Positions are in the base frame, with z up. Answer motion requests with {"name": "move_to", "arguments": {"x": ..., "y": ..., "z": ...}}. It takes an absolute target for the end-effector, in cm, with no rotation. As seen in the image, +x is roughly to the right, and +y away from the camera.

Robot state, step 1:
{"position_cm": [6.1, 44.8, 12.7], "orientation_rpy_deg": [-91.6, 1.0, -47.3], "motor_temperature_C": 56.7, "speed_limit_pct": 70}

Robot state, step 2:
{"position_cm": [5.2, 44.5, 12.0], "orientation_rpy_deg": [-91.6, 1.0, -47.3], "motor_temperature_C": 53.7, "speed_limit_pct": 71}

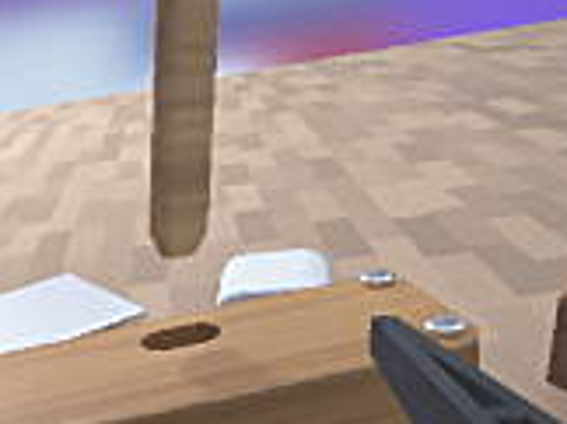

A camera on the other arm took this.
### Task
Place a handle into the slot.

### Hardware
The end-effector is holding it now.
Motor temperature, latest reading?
53.7 C

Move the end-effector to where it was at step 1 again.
{"name": "move_to", "arguments": {"x": 6.1, "y": 44.8, "z": 12.7}}
